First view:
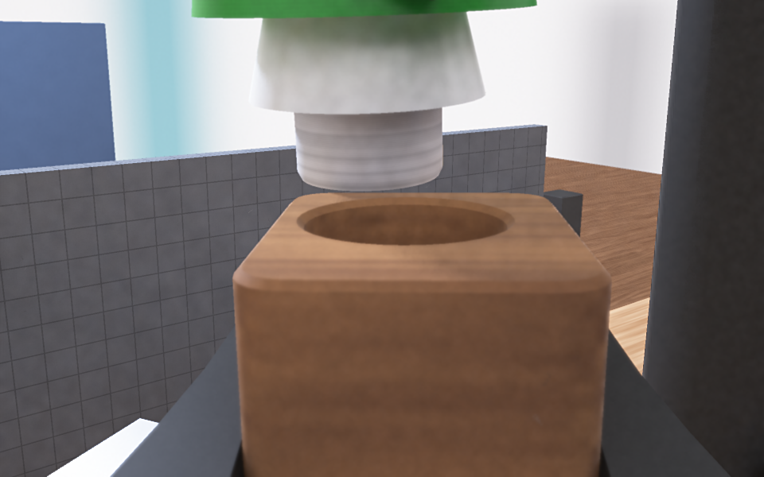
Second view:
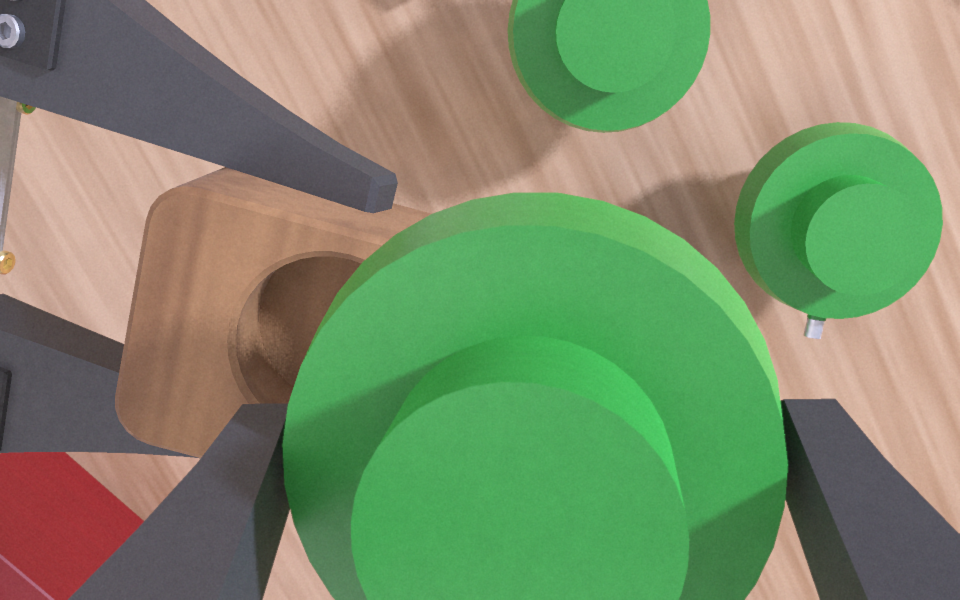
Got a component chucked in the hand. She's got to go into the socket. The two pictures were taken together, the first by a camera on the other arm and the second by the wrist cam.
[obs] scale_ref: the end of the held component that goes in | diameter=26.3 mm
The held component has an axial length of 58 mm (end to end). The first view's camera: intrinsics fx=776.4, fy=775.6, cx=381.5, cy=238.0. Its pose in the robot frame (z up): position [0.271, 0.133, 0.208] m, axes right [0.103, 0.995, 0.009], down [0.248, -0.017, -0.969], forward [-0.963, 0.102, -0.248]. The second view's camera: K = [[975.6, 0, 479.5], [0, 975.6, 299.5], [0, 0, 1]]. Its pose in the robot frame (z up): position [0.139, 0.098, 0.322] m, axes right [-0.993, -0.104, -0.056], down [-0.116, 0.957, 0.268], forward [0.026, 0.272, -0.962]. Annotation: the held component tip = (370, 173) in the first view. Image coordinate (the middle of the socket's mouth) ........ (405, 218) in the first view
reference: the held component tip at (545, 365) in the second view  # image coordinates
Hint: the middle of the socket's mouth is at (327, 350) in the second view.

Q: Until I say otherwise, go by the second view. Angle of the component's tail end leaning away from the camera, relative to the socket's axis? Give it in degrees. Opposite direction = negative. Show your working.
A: Tip at (545, 365)
50 mm back along its center line: (522, 507)
If it were straight, that would be at (553, 524)
The difference has a component of 7.5 px towards the camera
At about 9.24 px/mm, that's 7.5 / 9.24 = 0.8 mm
Its tail end leans asin(0.8 / 50) = 1° that way, so its tip points away from the camera
Final answer: -1
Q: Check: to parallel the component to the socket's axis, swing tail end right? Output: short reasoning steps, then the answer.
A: Tip at (545, 365)
50 mm back along its center line: (522, 507)
If it were straight, that would be at (553, 524)
The difference has a component of 35.0 px left
At about 10.03 px/mm, that's 35.0 / 10.03 = 3.5 mm
Its tail end leans asin(3.5 / 50) = 4° that way, so its tip points right
Final answer: yes
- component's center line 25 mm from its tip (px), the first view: (365, 32)
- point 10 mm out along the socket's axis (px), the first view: (405, 147)
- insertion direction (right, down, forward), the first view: [0.01, 0.97, 0.24]
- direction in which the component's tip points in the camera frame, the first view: [0.03, 0.95, 0.31]
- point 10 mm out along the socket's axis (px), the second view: (313, 372)
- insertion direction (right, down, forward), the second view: [0.05, -0.25, 0.97]
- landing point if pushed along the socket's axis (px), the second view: (545, 363)
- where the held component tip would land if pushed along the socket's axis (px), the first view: (370, 179)
